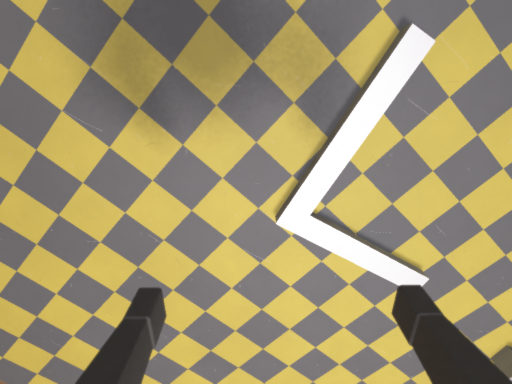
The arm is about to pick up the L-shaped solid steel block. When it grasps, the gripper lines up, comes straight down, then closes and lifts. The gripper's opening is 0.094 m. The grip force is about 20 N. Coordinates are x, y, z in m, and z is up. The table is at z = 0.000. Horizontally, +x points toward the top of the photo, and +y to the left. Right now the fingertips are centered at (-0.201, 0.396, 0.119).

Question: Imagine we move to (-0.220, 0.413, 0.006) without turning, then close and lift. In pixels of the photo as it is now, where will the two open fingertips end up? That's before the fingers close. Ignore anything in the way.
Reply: (186, 215) and (303, 213)

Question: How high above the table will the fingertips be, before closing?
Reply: 0.006 m

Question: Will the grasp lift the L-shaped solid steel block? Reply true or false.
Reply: false

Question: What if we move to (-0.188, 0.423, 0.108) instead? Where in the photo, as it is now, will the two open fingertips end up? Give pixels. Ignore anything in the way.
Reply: (105, 260) and (325, 258)

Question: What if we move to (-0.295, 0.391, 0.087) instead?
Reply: (204, 378) and (351, 376)

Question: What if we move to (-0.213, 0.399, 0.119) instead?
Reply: (159, 323) and (380, 320)
